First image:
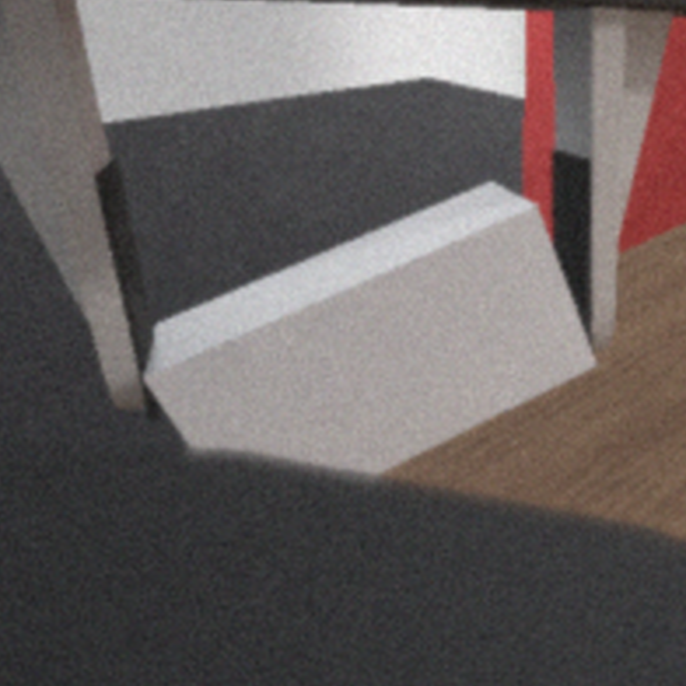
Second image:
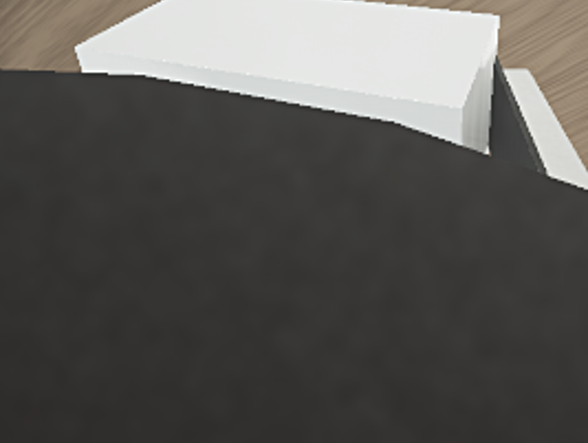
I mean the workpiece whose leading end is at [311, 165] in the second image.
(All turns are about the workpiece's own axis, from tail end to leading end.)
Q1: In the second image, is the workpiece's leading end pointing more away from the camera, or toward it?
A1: away
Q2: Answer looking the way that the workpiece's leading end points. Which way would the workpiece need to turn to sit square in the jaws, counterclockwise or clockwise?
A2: counterclockwise
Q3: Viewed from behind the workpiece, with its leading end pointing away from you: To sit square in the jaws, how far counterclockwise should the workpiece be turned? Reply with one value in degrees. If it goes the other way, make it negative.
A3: 20
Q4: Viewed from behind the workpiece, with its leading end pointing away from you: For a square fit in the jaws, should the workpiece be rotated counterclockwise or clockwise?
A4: counterclockwise
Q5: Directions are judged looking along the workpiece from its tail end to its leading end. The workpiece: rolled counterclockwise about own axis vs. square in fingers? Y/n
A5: no
